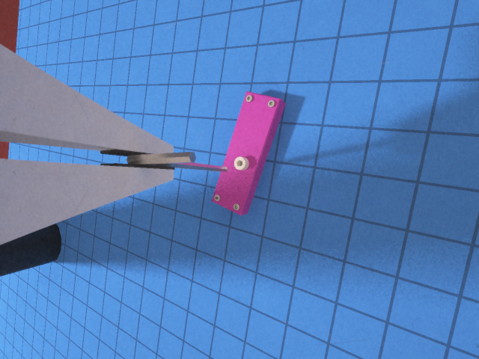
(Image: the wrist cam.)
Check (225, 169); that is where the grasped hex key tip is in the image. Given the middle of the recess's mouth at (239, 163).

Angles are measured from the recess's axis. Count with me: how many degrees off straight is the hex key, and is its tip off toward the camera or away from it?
3 degrees, away from the camera.
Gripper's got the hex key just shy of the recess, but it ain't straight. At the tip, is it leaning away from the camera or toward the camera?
Away
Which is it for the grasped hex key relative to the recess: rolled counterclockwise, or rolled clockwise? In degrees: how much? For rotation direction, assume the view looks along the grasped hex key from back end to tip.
Hard to tell from this view: probably between 8 deg clockwise and 39 deg counterclockwise. I'd look again from closer, or from another side.
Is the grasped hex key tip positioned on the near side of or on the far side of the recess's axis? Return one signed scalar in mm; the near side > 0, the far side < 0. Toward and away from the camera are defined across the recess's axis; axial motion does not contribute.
-5.6
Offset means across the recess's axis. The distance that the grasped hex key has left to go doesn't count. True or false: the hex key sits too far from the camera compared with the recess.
True
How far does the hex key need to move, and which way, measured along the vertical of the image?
5.9 mm toward the top
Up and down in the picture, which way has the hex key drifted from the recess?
Down
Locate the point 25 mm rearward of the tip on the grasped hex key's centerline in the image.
(207, 167)
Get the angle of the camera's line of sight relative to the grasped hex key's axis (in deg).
27 deg
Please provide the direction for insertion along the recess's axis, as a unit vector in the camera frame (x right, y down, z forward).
[0.44, 0.00, 0.90]
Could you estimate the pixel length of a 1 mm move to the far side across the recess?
1.2
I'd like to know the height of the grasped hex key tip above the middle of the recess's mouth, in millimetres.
11.2 mm
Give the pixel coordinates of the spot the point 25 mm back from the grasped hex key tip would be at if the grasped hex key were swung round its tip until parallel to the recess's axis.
(206, 168)
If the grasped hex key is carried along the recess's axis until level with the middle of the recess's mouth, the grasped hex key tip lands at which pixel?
(232, 170)
